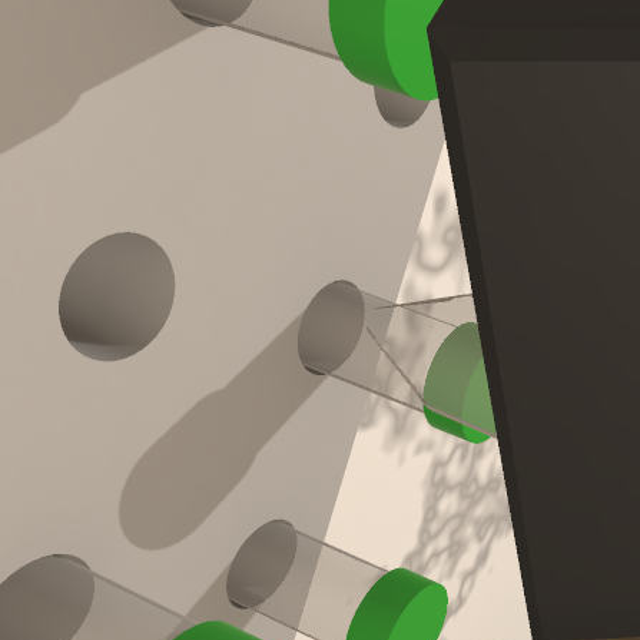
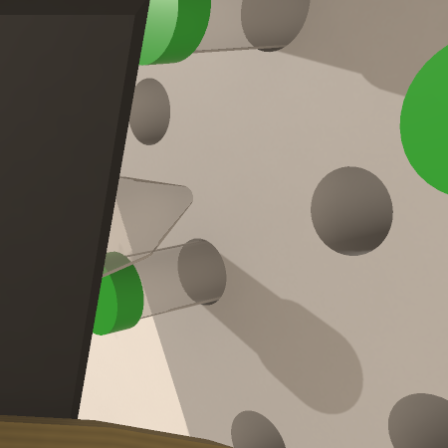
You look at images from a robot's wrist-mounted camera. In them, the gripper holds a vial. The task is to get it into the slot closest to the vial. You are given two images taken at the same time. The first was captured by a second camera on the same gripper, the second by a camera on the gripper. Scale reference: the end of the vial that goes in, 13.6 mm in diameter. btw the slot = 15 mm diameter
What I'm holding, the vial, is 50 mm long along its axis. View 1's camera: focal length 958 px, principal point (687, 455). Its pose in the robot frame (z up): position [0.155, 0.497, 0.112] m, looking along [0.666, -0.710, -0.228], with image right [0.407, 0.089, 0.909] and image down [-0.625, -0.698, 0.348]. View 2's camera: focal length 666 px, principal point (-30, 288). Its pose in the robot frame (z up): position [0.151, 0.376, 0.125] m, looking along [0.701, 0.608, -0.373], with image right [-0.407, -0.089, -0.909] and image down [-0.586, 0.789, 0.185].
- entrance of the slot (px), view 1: (120, 297)
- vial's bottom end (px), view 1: (377, 321)
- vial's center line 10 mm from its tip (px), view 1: (444, 348)
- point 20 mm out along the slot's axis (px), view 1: (265, 355)
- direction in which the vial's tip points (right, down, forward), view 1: [-0.85, -0.35, 0.39]
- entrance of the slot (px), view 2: (349, 211)
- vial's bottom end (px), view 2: (185, 195)
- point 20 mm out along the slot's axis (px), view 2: (259, 229)
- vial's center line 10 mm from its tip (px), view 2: (139, 214)
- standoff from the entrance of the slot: 26 mm
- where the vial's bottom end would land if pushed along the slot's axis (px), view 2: (299, 176)
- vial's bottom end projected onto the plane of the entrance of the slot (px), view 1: (197, 253)
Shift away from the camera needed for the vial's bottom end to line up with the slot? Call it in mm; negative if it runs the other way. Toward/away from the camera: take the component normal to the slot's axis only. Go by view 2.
-9
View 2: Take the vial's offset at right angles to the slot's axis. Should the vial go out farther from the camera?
No
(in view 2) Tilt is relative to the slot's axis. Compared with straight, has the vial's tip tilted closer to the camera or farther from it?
Farther from the camera.
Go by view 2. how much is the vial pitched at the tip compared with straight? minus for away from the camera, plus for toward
-2°
